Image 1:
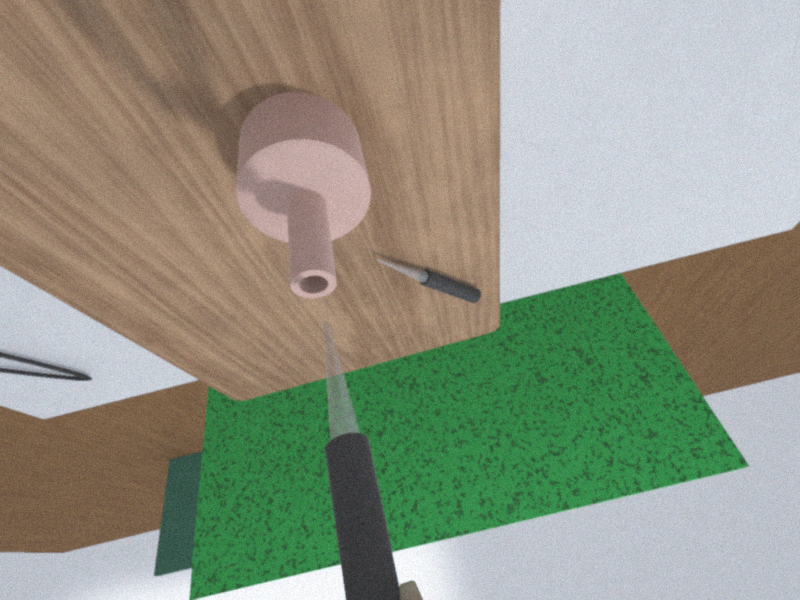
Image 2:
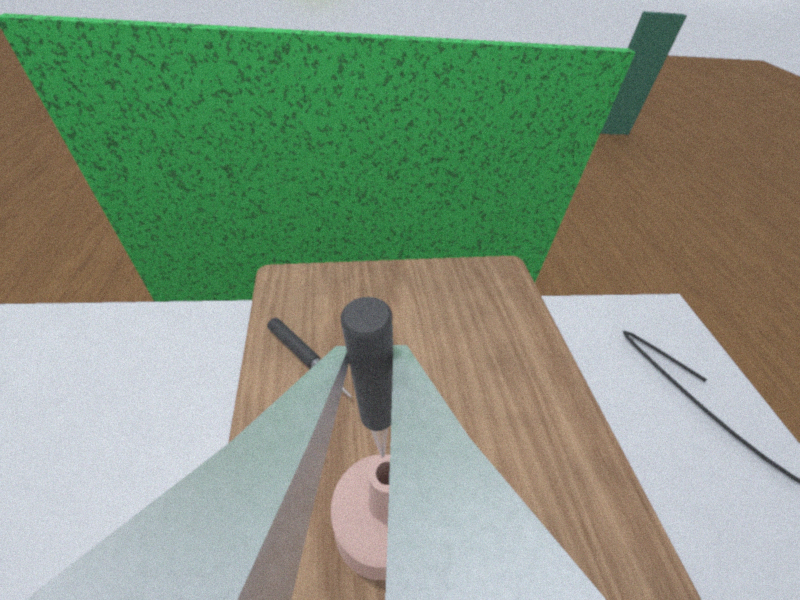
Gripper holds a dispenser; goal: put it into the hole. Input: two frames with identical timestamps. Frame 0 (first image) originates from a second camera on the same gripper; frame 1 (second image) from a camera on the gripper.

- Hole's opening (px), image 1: (313, 284)
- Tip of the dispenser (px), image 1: (325, 322)
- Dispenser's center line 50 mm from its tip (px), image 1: (347, 448)
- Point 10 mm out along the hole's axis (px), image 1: (315, 304)
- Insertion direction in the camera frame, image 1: [-0.19, -0.80, 0.56]
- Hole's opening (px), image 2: (387, 473)
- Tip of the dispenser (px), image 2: (382, 455)
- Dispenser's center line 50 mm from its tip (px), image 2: (377, 412)
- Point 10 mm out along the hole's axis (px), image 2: (388, 465)
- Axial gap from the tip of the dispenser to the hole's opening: 18.1 mm
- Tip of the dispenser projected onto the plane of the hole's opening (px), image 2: (381, 469)
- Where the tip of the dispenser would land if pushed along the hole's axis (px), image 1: (321, 285)
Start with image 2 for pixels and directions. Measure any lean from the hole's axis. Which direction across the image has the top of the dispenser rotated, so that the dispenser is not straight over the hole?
Left
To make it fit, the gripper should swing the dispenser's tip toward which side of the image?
Left
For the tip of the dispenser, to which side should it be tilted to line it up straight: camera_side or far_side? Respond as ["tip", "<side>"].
["tip", "camera_side"]
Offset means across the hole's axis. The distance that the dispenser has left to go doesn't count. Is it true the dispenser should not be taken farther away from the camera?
Yes
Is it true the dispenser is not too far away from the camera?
No
